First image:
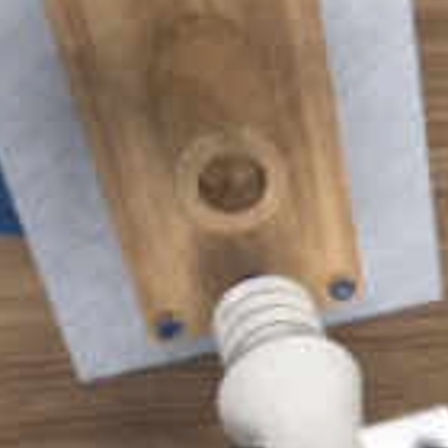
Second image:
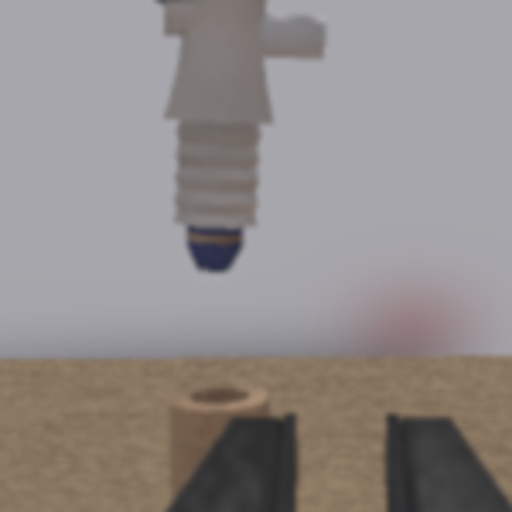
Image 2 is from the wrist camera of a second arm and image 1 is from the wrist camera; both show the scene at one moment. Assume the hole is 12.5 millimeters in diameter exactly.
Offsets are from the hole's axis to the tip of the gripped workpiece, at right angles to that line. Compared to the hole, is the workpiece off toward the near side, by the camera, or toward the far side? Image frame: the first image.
Toward the far side, 4.4 mm.
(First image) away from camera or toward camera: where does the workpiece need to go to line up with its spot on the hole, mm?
toward camera, 4.4 mm
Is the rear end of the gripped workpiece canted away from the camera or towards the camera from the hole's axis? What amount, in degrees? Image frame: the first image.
Towards, 1°
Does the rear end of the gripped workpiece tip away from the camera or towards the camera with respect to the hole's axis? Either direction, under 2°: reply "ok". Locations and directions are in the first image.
ok
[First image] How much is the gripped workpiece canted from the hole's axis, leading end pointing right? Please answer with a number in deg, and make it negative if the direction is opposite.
-3
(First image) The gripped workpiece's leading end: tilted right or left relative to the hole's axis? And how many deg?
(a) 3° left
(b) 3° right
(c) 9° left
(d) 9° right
a
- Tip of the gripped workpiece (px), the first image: (253, 289)
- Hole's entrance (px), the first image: (232, 183)
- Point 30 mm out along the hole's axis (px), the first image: (255, 277)
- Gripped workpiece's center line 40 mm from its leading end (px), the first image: (306, 440)
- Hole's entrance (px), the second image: (219, 396)
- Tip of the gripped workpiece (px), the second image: (213, 270)
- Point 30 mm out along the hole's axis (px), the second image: (216, 252)
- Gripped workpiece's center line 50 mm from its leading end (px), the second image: (223, 16)
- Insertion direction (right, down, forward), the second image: [0.01, 0.99, 0.13]
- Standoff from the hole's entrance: 27.0 mm
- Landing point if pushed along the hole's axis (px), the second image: (216, 402)
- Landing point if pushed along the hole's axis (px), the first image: (233, 205)
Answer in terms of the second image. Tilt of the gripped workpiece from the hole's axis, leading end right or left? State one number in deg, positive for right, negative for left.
-3
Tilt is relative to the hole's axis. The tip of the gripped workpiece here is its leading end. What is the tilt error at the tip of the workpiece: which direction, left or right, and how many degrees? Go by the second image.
Left, 3°
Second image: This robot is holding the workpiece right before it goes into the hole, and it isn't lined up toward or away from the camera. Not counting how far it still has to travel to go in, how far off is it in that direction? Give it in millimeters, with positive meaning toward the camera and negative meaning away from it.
+4.4 mm
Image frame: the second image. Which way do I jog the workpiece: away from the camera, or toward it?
away
